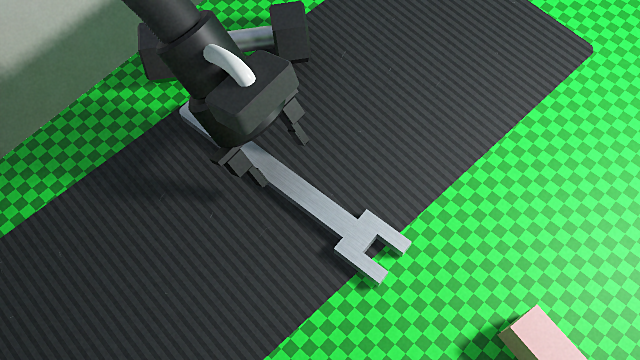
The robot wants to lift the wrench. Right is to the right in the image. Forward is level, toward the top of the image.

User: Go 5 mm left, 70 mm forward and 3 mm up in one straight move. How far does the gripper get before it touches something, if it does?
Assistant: All the way
